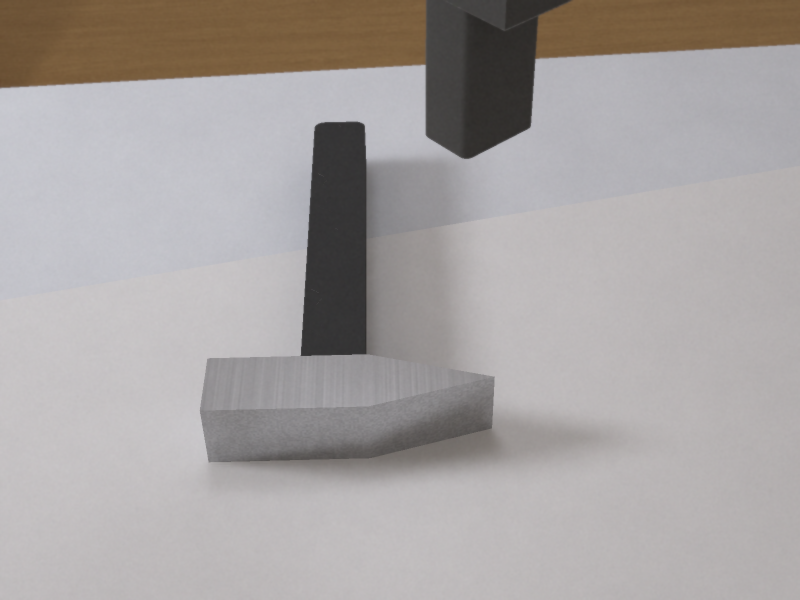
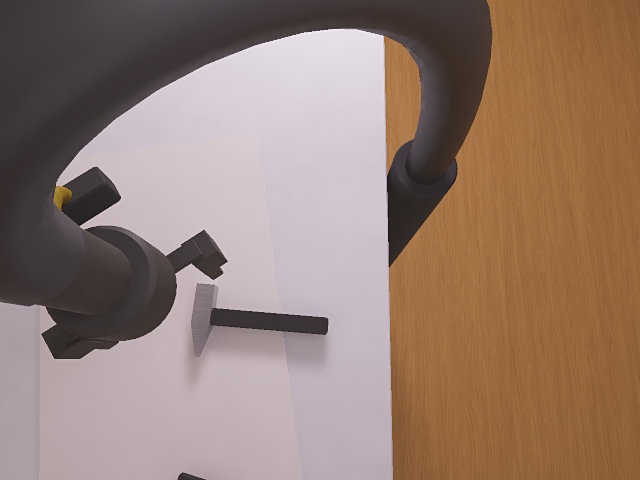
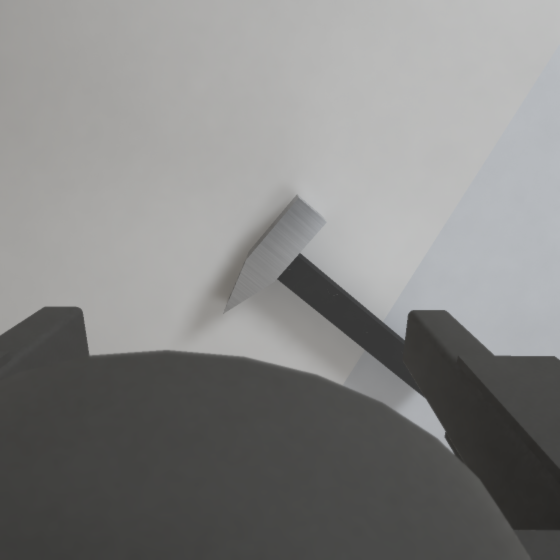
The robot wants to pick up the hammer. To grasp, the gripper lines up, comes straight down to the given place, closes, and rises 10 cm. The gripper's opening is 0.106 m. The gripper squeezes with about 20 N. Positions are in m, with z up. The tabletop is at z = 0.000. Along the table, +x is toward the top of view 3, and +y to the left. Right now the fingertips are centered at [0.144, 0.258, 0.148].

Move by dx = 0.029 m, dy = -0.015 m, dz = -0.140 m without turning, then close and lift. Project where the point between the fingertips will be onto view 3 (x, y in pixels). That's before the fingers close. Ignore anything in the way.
[284, 201]

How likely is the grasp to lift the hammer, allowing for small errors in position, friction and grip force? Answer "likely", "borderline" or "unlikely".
borderline

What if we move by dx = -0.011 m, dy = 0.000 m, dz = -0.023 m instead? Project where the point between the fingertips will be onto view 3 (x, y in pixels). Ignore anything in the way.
[251, 334]

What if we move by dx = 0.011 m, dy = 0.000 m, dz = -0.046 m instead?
[253, 266]

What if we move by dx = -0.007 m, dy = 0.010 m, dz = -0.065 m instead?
[236, 291]

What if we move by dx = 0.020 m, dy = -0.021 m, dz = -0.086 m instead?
[297, 228]

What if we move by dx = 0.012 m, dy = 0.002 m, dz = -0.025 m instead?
[245, 278]

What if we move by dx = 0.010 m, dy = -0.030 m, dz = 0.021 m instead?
[349, 338]

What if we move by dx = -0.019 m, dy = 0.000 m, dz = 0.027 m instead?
[240, 437]

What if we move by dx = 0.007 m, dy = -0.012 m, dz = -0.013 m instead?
[282, 302]
